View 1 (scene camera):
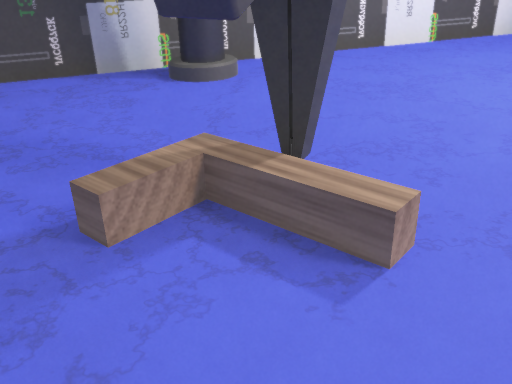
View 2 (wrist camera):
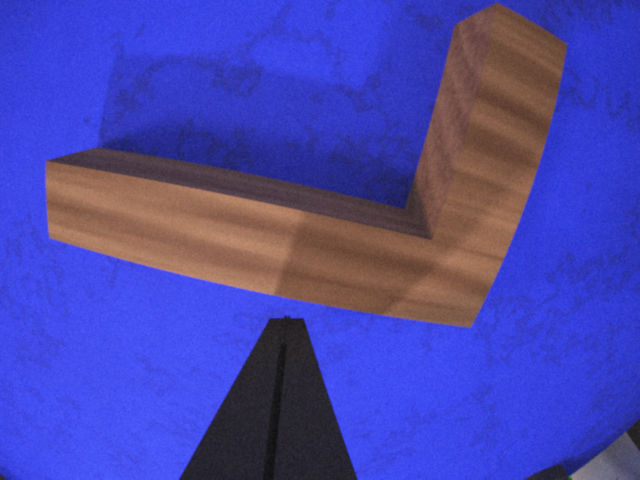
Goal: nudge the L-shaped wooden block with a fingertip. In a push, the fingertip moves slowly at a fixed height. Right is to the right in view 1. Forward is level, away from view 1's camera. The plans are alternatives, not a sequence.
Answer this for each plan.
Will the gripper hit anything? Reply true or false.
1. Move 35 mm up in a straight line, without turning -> false
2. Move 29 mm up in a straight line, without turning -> false
